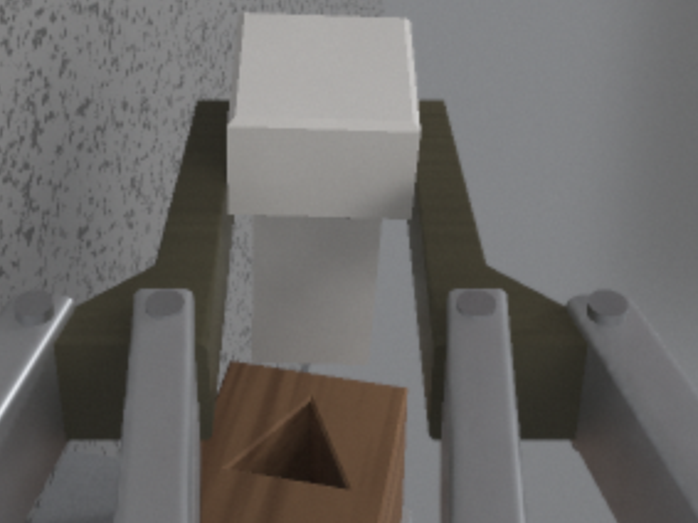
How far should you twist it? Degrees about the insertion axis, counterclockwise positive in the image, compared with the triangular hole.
-12
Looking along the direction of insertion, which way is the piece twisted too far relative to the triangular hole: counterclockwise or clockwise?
counterclockwise
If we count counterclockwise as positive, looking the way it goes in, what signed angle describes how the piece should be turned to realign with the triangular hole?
-12°
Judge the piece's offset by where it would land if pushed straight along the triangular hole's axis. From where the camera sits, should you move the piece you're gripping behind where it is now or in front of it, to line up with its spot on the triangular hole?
In front
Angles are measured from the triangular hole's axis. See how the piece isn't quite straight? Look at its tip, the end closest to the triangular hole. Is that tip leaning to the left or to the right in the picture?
Left
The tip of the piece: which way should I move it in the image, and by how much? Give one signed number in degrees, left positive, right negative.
-2°
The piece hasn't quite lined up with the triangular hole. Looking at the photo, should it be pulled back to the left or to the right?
It should be pulled back to the left.
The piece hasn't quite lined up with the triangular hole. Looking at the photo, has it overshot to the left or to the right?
It has overshot to the right.
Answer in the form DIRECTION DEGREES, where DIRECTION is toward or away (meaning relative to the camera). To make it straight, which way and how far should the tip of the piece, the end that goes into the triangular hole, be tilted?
toward 7
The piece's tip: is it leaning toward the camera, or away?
away
